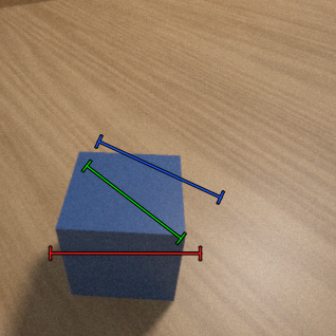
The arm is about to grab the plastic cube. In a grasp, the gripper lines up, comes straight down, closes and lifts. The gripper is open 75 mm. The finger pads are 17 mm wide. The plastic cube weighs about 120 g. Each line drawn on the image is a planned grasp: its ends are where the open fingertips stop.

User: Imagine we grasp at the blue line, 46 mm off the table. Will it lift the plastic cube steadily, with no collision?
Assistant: No
